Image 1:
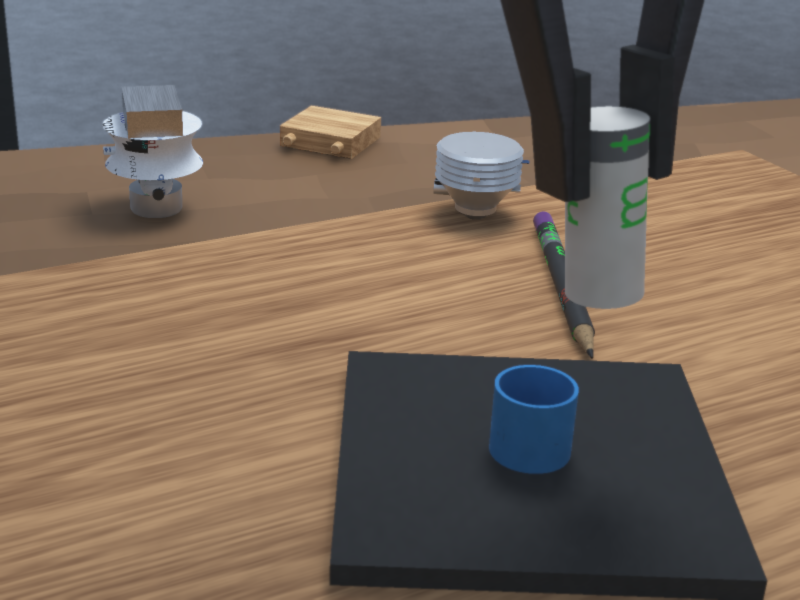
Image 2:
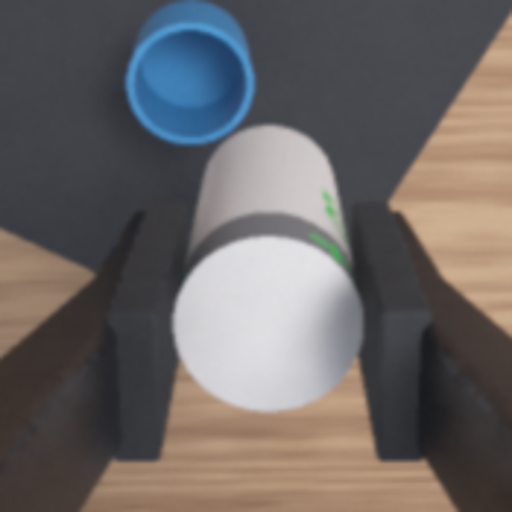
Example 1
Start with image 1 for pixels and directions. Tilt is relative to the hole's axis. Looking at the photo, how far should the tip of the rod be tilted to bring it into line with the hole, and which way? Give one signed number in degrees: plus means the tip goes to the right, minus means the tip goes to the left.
-6°
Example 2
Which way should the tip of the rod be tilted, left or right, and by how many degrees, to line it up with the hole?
Left, 6 degrees
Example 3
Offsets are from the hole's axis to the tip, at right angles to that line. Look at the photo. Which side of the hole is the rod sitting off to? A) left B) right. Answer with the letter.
B
